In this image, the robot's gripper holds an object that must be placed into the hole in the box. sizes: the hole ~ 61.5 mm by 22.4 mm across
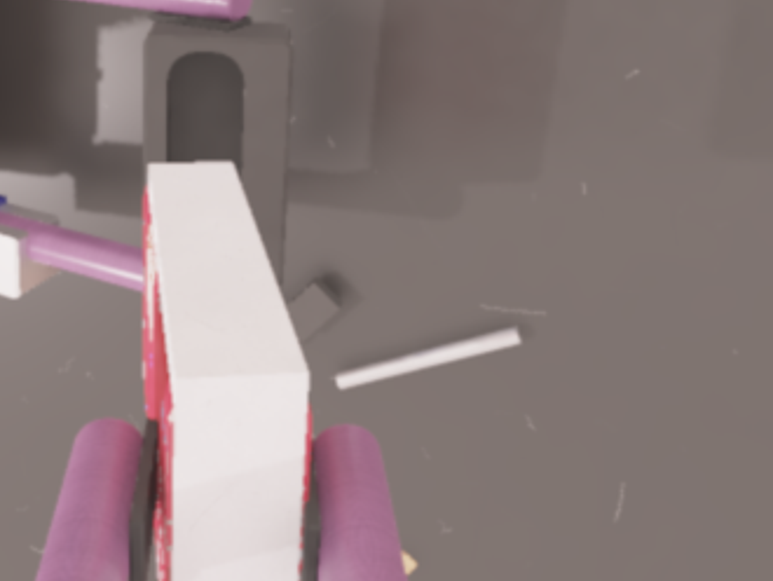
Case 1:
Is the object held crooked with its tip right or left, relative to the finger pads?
left
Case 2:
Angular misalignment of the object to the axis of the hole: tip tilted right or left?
left
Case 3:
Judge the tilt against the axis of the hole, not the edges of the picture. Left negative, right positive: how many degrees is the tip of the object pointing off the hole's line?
-7.8°
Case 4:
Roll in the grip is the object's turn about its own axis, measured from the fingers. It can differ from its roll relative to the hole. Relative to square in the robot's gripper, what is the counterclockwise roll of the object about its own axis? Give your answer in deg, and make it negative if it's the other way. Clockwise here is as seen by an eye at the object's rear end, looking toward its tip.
0.0
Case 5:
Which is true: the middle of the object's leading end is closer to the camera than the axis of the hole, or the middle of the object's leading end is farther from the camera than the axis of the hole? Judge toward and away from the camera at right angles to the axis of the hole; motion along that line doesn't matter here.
farther
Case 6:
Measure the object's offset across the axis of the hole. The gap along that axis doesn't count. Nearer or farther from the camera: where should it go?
nearer
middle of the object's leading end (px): [188, 281]
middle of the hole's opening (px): [204, 154]
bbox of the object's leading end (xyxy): [143, 163, 234, 391]
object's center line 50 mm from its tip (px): [208, 394]
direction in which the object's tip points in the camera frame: [-0.14, -0.29, 0.95]
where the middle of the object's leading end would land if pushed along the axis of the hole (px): [199, 197]
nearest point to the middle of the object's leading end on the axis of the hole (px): [194, 230]
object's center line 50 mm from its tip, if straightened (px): [173, 394]
